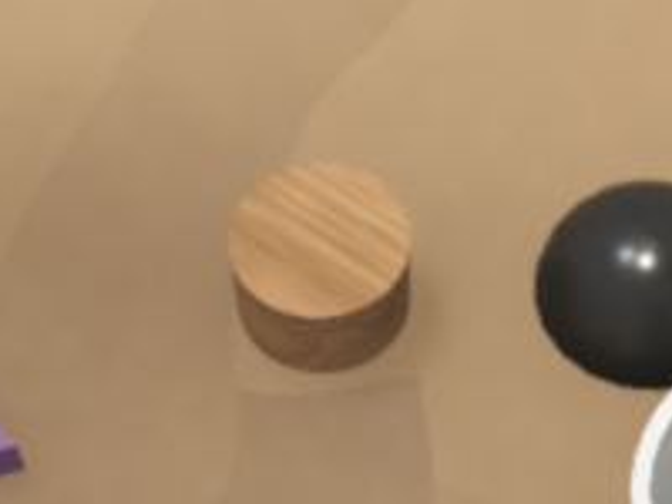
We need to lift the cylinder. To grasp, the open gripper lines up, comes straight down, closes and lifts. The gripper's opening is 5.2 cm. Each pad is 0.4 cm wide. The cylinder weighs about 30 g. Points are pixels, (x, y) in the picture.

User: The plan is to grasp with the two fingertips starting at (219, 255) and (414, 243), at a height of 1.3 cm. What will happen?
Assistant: It's held firmly, and lifts cleanly.
